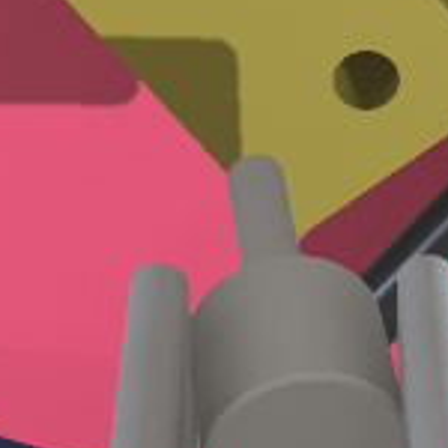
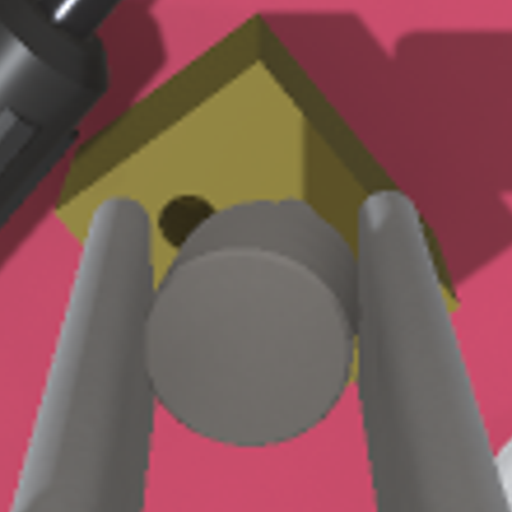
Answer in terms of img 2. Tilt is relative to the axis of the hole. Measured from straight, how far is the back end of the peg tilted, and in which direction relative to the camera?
5°, toward the camera
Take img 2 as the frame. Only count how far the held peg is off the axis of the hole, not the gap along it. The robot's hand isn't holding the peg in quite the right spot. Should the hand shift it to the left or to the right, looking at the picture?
It should shift it to the left.
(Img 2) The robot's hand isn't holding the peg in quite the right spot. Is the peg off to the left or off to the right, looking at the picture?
It's off to the right.
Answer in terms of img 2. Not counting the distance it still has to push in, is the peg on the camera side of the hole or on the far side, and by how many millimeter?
On the camera side, 4 mm.
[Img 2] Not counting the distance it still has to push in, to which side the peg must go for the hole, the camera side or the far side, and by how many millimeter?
To the far side, 4 mm.
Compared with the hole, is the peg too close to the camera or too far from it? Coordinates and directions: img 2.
Too close
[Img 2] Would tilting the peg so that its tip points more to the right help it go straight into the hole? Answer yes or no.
no
